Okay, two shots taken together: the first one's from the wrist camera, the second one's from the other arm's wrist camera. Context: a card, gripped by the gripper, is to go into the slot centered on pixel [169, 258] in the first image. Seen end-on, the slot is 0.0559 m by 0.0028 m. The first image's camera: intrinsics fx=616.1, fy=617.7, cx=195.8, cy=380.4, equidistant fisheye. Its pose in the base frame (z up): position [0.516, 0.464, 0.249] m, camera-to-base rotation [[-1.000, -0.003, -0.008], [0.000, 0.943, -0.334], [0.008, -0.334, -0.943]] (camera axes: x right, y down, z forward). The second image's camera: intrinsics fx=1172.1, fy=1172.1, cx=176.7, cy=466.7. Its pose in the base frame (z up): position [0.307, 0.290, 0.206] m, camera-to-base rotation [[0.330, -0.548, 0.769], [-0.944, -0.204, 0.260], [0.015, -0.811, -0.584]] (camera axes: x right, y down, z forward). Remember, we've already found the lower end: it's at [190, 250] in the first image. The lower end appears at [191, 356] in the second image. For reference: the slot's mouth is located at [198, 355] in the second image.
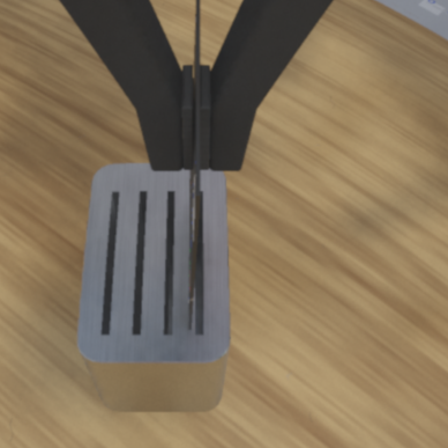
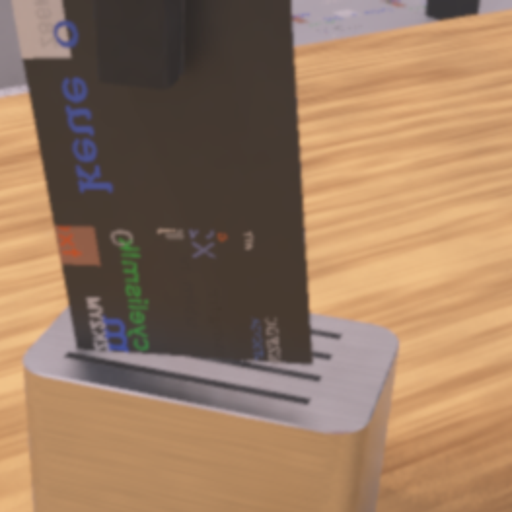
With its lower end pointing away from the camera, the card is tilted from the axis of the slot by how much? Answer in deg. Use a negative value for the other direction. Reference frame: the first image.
7.7
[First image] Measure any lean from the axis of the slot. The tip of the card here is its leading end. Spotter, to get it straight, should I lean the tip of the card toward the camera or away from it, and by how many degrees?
Toward the camera, 7.7°
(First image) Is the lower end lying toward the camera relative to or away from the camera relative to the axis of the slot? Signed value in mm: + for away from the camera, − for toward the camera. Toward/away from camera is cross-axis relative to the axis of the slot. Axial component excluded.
0.2
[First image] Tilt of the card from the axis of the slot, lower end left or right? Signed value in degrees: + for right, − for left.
-0.8
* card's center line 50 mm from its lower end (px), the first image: [193, 171]
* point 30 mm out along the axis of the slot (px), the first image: [166, 205]
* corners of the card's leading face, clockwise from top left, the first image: [189, 183], [192, 183], [191, 326], [188, 326]
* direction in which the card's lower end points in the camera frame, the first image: [-0.03, 0.21, 0.98]
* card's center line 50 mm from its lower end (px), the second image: [162, 129]
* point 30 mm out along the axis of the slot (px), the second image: [202, 230]
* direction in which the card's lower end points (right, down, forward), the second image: [0.12, 0.82, 0.56]
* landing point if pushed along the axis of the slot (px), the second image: [190, 371]
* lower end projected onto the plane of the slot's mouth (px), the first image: [190, 256]
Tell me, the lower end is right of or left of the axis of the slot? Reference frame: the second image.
left
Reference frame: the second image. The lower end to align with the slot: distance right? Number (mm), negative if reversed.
1.6
